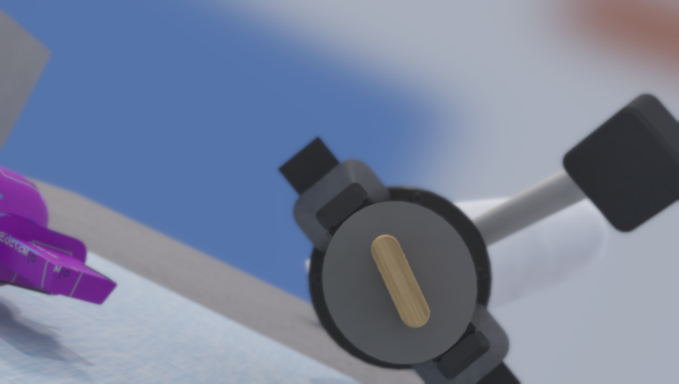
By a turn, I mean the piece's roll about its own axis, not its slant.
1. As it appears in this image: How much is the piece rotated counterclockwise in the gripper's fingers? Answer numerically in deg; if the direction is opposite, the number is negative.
-15
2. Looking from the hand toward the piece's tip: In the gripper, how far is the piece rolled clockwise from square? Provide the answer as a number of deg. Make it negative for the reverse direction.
-15
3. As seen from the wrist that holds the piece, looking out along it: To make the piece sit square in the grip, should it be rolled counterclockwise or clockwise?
Clockwise
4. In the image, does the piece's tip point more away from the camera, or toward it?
Toward
